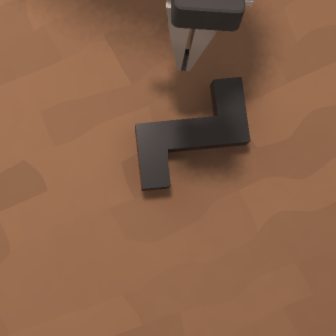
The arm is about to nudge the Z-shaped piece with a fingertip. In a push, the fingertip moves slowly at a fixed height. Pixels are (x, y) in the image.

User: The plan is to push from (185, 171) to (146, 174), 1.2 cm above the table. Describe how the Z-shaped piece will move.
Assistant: It slides, and turns clockwise by about 10° (seen from above).
